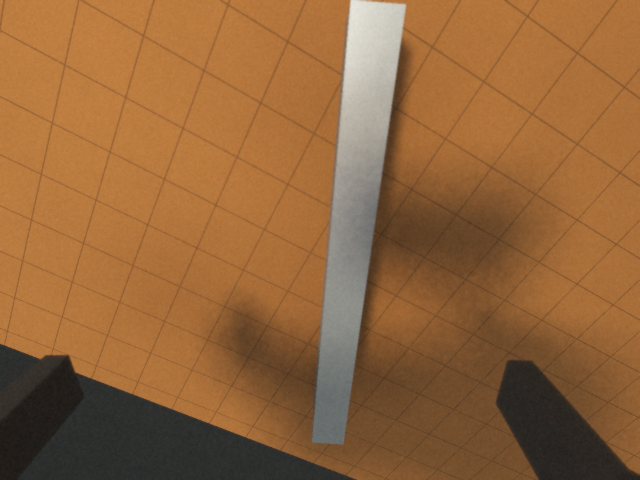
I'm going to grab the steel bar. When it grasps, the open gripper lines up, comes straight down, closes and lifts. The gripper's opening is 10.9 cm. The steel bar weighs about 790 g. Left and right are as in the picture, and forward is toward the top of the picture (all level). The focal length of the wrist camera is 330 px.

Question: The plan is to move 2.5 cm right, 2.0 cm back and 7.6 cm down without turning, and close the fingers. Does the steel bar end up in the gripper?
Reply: Yes.

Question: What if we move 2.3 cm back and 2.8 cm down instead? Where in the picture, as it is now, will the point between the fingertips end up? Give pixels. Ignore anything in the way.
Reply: [297, 369]

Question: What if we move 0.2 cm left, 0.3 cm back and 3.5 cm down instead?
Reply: [292, 311]

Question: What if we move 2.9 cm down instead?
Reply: [296, 313]
